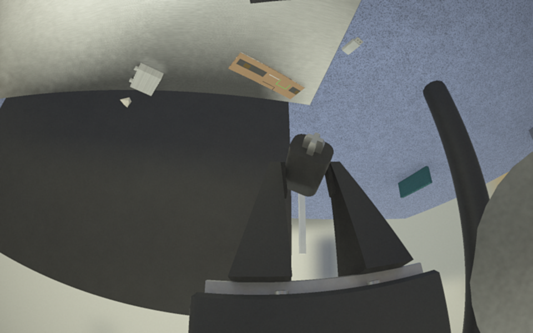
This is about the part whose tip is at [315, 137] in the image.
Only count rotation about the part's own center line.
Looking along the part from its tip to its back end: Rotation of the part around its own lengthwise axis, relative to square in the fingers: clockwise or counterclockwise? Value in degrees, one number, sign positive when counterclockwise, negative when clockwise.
-26
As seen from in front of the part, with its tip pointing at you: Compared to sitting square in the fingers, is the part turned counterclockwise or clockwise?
clockwise
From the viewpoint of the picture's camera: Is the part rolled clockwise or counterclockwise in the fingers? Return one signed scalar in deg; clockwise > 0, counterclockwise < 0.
26
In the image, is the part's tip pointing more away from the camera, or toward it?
toward
